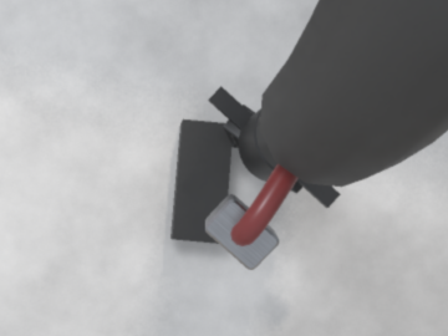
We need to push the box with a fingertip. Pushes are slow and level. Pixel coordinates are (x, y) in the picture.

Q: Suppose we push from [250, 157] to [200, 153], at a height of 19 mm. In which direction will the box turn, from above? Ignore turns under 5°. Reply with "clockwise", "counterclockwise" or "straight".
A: counterclockwise
